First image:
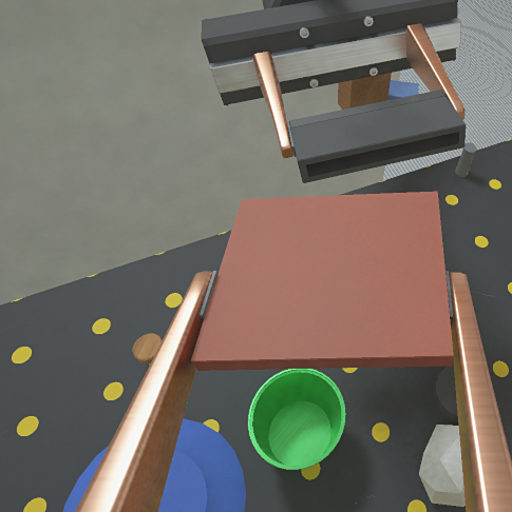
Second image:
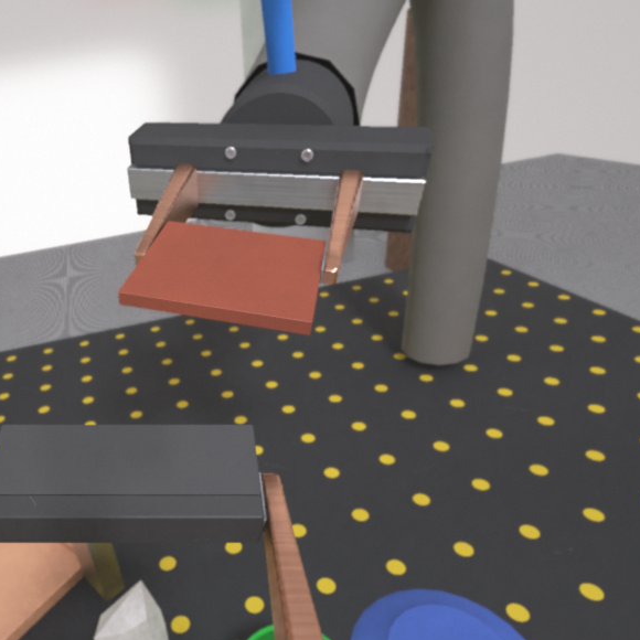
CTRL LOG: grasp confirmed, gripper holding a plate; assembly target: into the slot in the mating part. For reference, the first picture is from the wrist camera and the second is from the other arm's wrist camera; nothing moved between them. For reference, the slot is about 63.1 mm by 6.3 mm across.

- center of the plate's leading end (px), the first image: [339, 200]
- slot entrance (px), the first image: [384, 154]
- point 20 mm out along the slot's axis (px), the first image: [398, 185]
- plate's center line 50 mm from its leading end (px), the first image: [323, 344]
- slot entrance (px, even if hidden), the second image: [129, 438]
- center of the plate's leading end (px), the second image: [211, 313]
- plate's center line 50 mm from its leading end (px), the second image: [242, 241]
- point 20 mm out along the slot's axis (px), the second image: [134, 389]
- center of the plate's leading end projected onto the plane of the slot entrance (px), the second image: [215, 398]
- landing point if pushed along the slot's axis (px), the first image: [320, 134]
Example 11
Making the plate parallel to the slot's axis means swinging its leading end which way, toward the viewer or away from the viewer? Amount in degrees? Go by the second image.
away, 1 degree
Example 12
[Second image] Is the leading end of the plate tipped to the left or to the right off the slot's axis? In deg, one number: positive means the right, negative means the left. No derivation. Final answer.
-16
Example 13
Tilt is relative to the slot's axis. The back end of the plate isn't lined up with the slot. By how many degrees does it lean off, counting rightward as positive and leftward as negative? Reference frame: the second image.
+16°
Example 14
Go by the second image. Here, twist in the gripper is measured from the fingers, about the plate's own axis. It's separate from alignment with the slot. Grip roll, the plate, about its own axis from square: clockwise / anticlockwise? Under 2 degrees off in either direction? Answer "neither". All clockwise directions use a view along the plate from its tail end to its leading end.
anticlockwise
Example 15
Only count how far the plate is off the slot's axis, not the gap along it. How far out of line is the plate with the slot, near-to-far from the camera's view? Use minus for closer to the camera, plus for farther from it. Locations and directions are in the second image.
-17 mm
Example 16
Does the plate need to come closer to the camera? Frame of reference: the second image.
No.
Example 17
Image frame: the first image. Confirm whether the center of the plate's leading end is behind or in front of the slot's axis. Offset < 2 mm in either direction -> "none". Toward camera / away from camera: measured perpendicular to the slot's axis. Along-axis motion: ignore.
in front
